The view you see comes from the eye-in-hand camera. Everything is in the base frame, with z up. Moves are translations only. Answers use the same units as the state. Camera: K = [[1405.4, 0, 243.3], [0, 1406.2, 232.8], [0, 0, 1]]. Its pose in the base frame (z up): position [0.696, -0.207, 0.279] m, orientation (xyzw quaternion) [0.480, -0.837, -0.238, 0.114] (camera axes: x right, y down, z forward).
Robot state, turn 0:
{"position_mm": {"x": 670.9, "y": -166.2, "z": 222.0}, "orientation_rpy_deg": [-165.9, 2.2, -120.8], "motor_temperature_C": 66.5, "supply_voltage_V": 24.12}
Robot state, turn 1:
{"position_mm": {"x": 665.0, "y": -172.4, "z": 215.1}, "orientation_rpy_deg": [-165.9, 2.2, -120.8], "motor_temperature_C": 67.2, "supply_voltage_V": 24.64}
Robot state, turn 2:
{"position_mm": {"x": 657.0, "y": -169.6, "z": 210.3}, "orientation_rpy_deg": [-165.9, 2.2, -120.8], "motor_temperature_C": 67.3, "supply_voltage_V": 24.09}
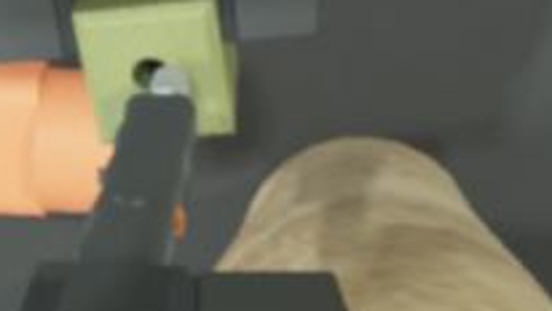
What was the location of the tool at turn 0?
{"x": 670.9, "y": -166.2, "z": 222.0}
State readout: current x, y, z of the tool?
{"x": 657.0, "y": -169.6, "z": 210.3}
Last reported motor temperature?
67.3 C
